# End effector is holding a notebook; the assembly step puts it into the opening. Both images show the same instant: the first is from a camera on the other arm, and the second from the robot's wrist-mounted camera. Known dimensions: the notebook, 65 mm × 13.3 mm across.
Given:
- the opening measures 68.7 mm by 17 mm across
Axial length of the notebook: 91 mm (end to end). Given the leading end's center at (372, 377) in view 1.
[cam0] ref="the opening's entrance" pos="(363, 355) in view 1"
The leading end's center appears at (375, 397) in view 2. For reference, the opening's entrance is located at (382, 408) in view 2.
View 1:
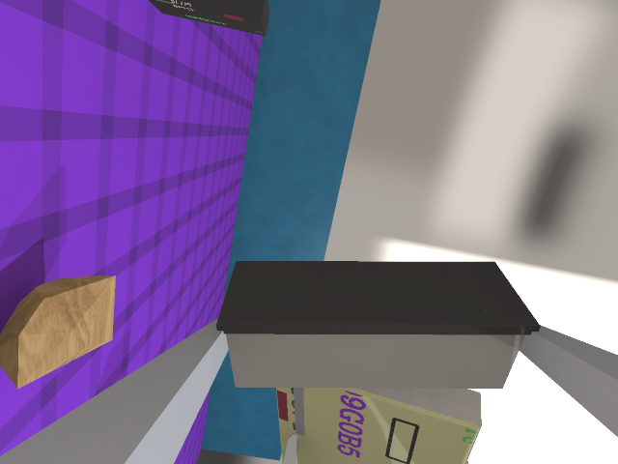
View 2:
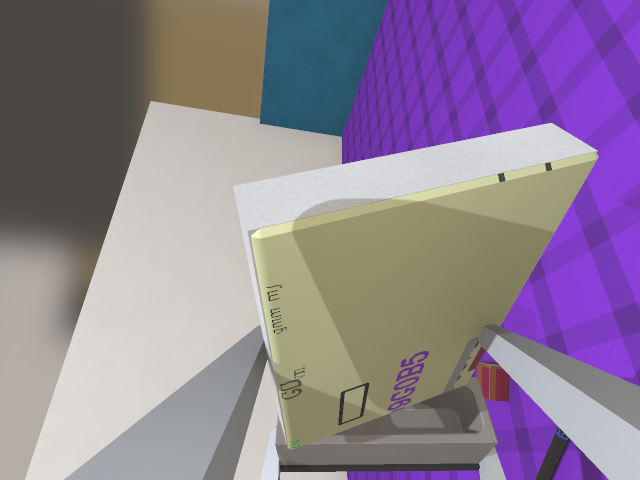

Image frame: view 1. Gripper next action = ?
Twist the notebook 19° clockwise, as seen from its tail end. Shift the notebook 4 mm to the left. Then slide it straight in.
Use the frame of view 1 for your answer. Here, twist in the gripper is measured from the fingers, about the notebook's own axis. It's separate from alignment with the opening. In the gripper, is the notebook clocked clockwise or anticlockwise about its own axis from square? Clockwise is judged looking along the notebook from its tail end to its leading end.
anticlockwise
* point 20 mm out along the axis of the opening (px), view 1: (359, 395)
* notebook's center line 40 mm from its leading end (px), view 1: (363, 445)
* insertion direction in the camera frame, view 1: [-0.01, -0.85, -0.53]
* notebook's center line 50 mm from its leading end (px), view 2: (395, 309)
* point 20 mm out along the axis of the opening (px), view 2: (389, 382)
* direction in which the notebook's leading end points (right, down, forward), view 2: [0.00, 0.71, 0.70]
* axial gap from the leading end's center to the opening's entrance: 10 mm
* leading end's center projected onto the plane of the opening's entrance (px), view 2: (373, 409)
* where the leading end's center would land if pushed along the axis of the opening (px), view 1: (375, 356)
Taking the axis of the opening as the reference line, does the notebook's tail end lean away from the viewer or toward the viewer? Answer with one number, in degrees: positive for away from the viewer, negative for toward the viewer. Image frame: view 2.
0
